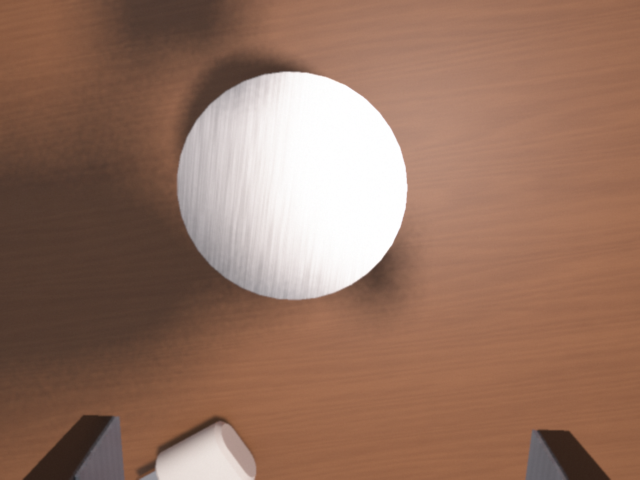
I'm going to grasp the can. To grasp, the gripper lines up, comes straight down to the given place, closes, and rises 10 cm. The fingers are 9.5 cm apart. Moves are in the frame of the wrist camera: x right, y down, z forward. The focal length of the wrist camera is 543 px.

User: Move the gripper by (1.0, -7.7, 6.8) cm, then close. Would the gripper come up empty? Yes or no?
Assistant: Yes

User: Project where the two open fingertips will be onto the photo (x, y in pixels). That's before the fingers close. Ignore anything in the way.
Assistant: (217, 172) and (481, 179)

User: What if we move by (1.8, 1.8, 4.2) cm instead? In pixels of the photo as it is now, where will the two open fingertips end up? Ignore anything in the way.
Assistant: (230, 463) and (533, 473)

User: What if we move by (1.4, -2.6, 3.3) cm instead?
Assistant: (210, 326) and (531, 336)

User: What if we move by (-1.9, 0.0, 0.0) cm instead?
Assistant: (42, 460) and (444, 473)

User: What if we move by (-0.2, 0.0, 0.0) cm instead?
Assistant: (114, 460) and (516, 473)
